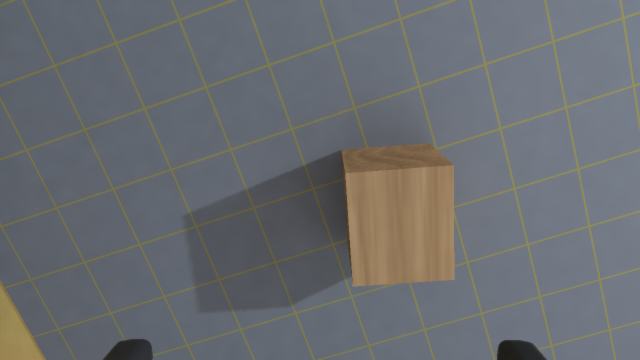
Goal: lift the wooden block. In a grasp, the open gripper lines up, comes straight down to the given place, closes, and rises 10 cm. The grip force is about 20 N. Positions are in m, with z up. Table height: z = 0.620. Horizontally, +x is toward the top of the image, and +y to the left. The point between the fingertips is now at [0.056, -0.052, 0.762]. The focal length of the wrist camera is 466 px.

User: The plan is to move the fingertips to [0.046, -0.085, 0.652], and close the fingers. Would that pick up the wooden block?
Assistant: Yes.
